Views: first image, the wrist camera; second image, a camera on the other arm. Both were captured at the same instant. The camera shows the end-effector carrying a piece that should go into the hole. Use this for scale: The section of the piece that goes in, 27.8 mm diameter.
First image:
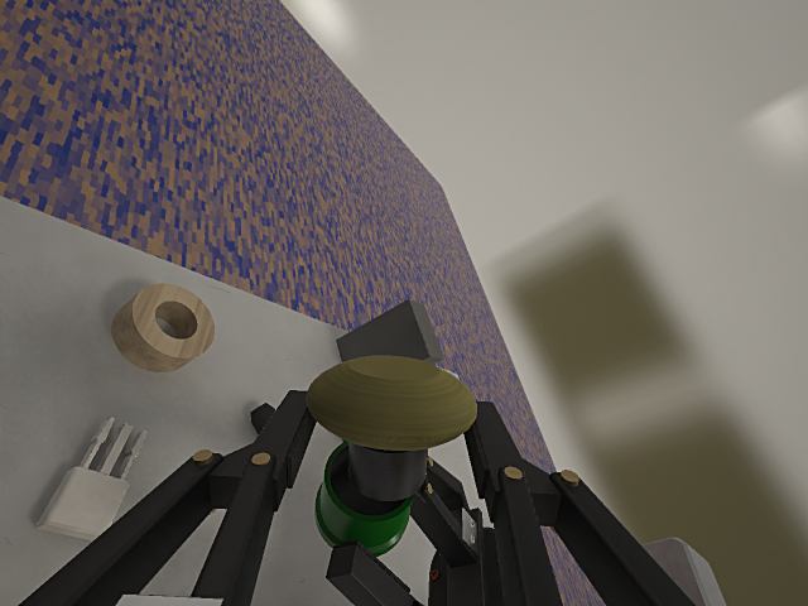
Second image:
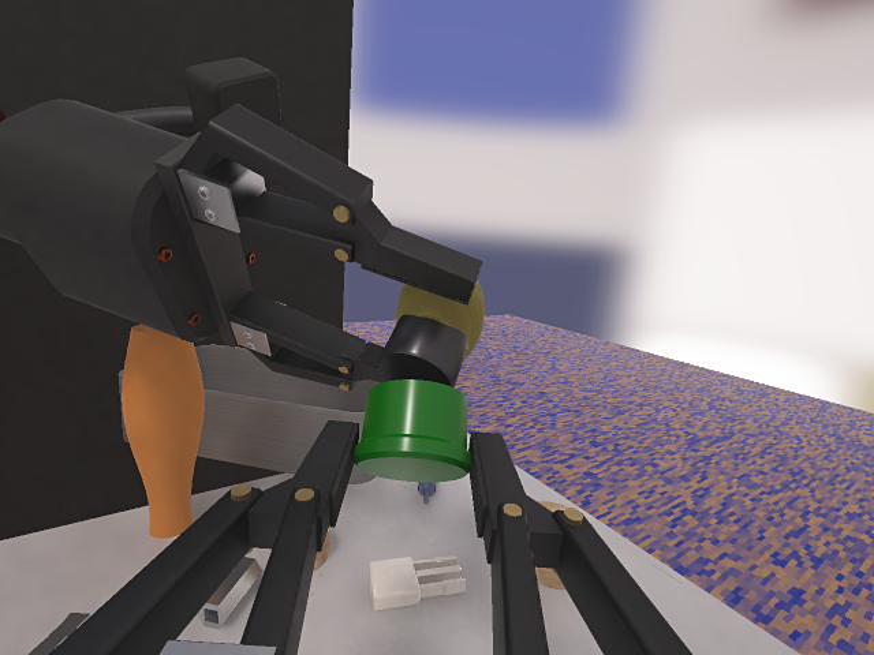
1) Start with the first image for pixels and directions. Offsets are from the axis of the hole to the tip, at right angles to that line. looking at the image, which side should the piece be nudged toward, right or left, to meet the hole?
left

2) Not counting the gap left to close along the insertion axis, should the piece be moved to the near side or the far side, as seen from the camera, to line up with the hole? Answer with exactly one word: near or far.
far

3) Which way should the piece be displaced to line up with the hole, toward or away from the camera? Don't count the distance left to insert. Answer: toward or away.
away

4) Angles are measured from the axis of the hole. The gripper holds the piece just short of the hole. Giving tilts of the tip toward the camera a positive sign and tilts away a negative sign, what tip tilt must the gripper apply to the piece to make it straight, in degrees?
-14.2°

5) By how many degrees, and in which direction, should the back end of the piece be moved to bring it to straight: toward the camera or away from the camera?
14.2°, toward the camera

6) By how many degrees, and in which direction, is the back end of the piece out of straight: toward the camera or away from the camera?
14.2°, away from the camera

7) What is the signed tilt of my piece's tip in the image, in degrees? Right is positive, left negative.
10.6°
